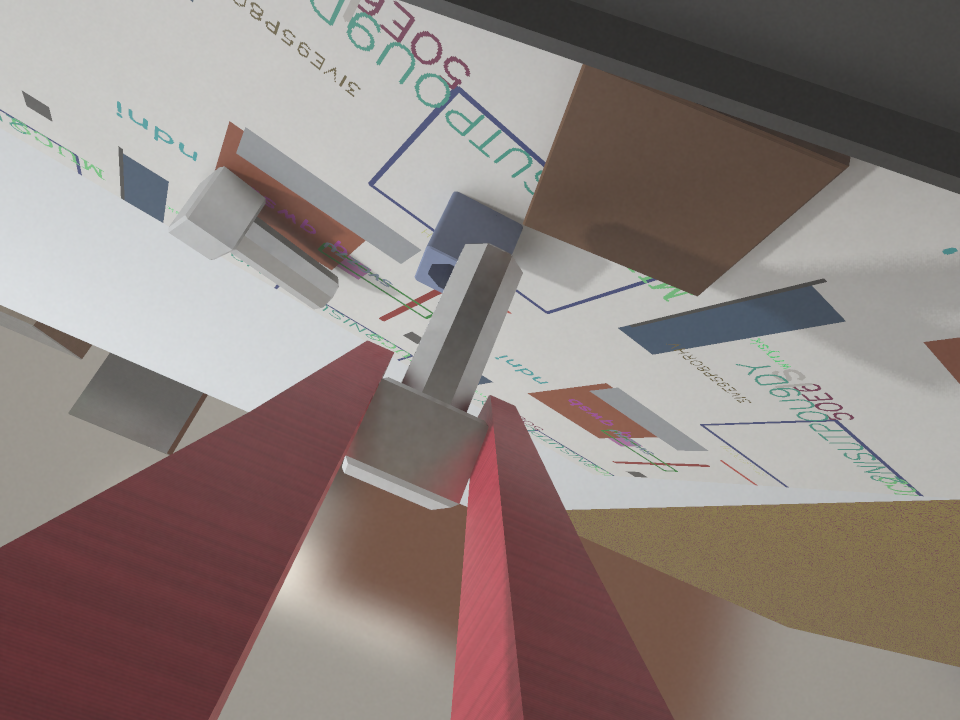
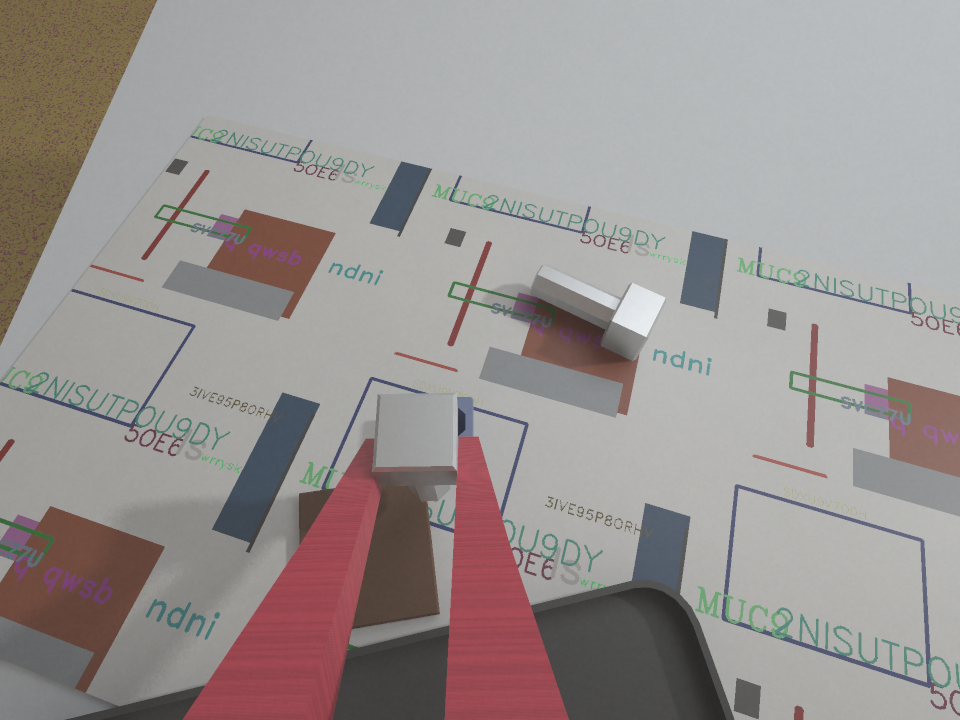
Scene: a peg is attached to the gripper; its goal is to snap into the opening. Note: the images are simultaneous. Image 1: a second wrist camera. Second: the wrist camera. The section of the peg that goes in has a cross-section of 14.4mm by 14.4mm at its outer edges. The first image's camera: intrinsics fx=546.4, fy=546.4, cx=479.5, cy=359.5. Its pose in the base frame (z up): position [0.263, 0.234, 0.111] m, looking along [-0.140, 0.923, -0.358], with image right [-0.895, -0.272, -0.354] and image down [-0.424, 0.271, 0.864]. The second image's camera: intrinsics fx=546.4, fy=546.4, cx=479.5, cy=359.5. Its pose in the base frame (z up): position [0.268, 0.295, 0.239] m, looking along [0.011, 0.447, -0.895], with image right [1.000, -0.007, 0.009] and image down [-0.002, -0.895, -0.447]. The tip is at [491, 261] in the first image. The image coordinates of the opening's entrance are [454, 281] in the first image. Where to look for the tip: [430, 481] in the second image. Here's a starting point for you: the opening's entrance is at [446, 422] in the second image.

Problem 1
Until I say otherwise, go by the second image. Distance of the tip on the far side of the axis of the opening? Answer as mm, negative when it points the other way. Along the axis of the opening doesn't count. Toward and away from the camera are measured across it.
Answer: -21.9

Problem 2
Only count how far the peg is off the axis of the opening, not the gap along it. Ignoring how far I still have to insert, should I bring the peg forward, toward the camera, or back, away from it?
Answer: I should bring it back.
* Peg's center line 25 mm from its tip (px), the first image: [451, 356]
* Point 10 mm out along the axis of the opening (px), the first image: [440, 312]
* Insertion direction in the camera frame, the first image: [0.35, -0.86, 0.36]
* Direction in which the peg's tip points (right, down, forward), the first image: [0.35, -0.86, 0.36]
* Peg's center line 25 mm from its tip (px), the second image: [424, 461]
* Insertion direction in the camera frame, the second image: [-0.01, 0.45, 0.89]
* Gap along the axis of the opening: 3.5 mm
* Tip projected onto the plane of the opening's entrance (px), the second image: [431, 483]
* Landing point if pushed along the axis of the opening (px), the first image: [497, 249]

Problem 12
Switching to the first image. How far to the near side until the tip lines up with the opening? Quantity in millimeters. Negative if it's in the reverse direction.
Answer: -23.1
